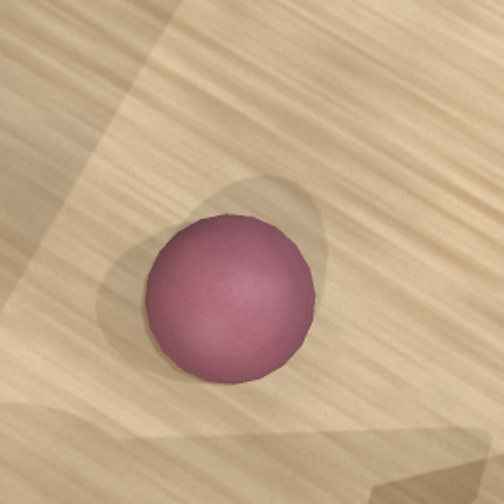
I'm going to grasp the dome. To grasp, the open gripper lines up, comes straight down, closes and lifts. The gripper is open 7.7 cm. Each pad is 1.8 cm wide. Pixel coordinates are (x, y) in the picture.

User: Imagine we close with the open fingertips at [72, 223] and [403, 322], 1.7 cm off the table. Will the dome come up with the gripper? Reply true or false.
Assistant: false
